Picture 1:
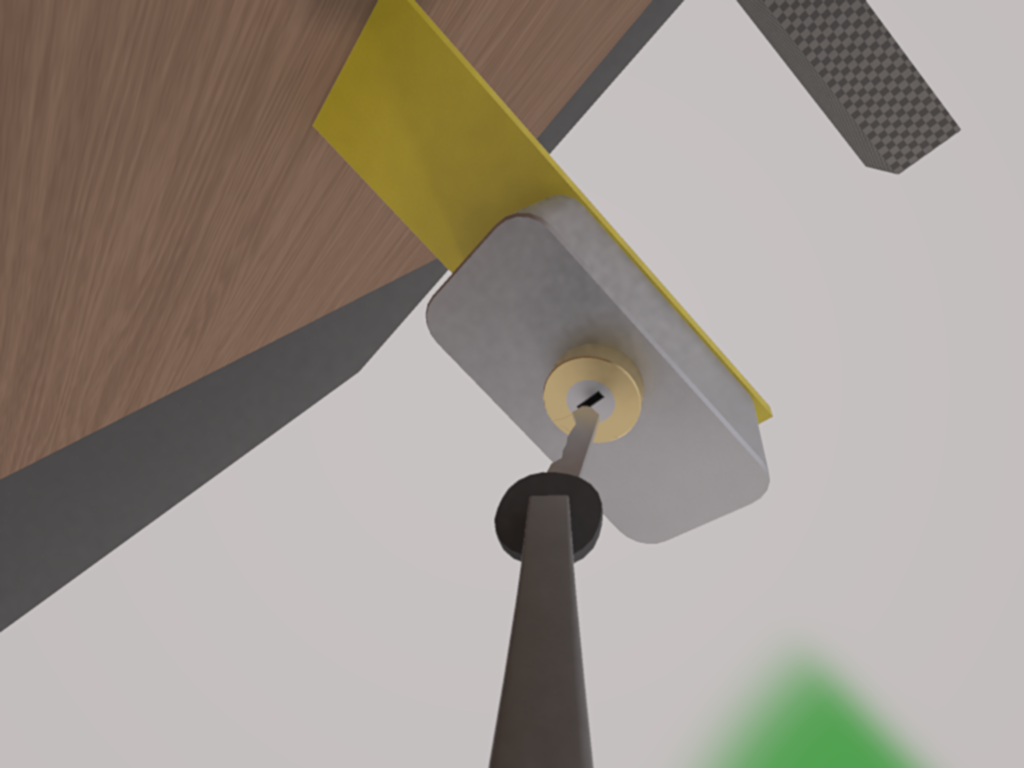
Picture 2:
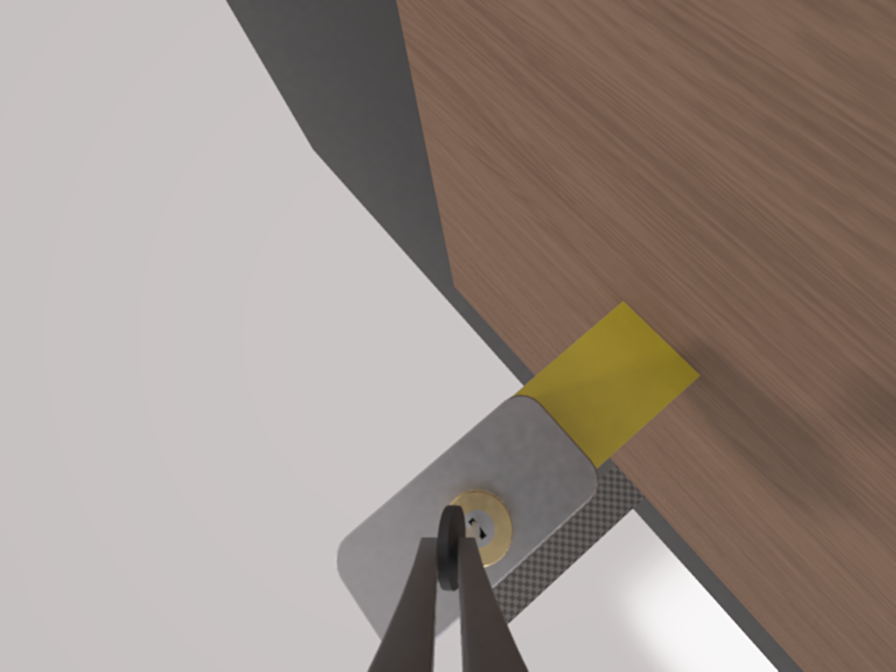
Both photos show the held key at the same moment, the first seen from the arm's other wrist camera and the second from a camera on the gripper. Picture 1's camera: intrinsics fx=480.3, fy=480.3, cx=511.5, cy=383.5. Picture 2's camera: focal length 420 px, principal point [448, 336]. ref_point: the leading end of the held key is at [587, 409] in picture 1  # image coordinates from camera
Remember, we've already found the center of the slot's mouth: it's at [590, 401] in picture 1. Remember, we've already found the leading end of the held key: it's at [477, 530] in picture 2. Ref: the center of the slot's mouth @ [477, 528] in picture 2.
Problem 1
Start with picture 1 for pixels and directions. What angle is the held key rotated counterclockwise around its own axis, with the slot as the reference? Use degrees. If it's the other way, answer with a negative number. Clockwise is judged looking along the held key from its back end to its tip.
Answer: -40
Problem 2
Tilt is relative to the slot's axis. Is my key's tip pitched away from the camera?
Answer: No.
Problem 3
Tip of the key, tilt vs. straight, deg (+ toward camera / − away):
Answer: 11°
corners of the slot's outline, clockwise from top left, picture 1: [576, 406], [598, 390], [604, 397], [582, 412]
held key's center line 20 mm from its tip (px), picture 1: [569, 458]
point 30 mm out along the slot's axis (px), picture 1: [568, 459]
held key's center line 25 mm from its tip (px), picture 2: [462, 539]
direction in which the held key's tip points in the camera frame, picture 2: [0.27, 0.30, 0.92]
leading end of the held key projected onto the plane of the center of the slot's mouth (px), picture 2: [477, 528]
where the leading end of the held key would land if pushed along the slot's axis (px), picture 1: [590, 402]
